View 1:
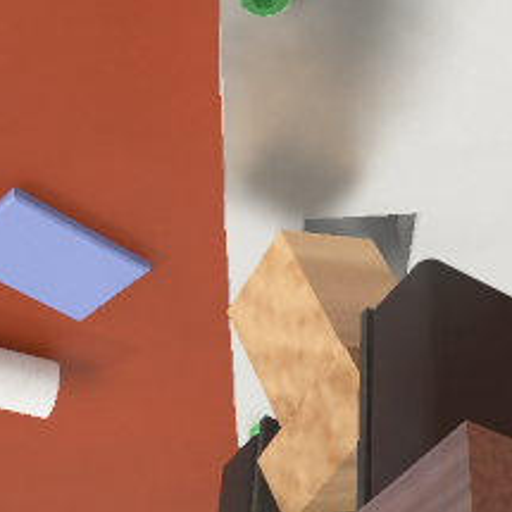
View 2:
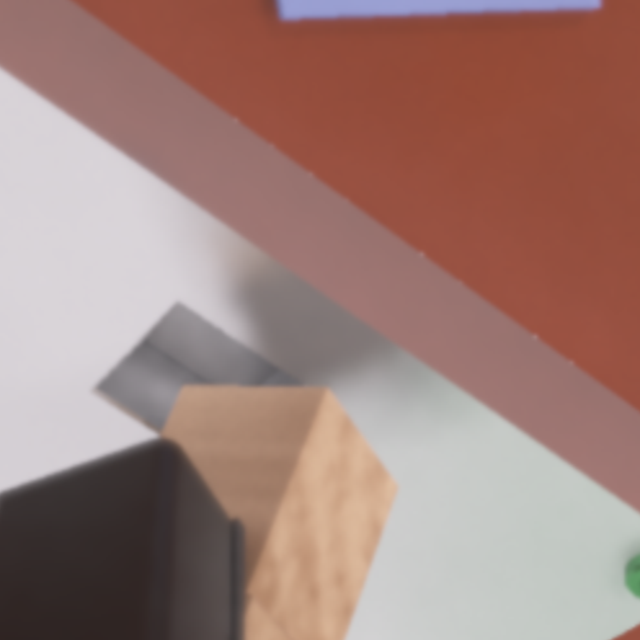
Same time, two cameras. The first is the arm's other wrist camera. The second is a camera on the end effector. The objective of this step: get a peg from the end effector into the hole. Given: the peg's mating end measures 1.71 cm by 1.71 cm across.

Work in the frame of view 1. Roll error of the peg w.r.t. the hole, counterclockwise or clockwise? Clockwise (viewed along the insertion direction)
Clockwise

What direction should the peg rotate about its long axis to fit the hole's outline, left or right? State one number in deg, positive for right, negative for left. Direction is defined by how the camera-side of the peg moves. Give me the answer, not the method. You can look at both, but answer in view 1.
-30

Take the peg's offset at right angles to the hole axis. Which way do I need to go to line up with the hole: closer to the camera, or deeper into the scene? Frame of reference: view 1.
Deeper into the scene.

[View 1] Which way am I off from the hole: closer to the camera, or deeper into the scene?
Closer to the camera.

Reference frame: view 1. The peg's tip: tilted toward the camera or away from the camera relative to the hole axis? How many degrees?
1 degree toward

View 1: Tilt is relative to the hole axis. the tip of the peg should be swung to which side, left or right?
right

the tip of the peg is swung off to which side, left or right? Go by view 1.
left

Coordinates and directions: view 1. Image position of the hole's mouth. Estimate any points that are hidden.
[357, 254]

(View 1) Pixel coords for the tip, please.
[299, 275]

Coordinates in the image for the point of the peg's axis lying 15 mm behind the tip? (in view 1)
[340, 352]

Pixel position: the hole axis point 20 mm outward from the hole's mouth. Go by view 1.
[375, 357]

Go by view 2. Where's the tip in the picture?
[291, 436]

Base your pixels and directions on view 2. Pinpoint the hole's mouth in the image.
[201, 392]

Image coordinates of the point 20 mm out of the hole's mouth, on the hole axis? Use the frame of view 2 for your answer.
[157, 530]

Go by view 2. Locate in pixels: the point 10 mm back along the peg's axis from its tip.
[258, 520]

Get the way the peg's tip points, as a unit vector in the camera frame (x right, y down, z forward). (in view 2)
[0.34, -0.81, 0.48]

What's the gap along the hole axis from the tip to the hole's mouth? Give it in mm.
9.0 mm

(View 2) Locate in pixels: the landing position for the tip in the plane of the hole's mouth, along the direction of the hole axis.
[306, 376]

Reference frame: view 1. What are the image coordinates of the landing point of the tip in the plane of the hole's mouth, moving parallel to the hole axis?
[294, 230]

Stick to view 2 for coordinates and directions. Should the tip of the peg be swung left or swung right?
It should be swung left.

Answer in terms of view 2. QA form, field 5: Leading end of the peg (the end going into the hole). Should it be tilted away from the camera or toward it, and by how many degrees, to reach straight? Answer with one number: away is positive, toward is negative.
16°

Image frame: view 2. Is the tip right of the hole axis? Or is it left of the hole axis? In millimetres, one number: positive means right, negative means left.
10.4

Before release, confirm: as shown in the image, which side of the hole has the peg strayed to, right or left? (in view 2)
Right
